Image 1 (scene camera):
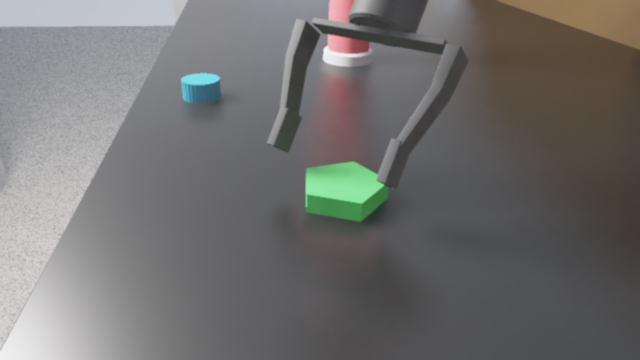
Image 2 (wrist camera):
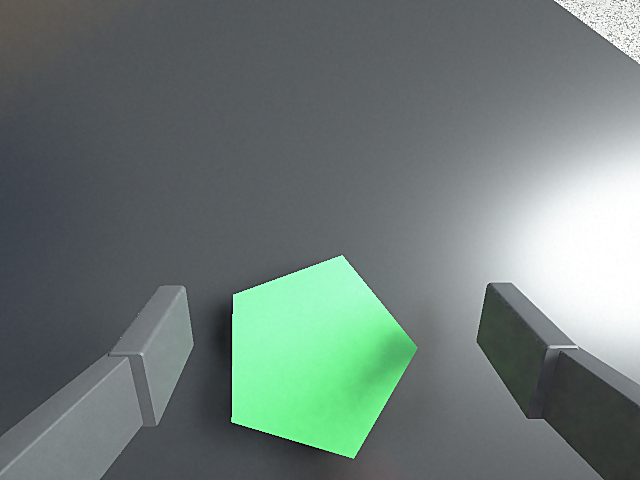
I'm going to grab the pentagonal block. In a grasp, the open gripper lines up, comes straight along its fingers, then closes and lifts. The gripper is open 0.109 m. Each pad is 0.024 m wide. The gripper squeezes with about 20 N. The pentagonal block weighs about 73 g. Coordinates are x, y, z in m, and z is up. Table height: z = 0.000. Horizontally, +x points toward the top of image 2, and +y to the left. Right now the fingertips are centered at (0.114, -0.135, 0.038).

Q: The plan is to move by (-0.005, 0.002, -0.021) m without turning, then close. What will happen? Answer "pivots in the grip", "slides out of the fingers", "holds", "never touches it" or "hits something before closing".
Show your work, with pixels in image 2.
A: Open fingertips: (200, 330) and (456, 327)
Their height above the table: 0.017 m
Way in: clear.
The fingers overlap it by 0.011 m from their tips.
Width at the pads: 0.077 m
Once gripped, the pads press on it head-on.
Weight: about 73 g
Center of mass: (315, 351)
The pads can hold that.
Answer: holds
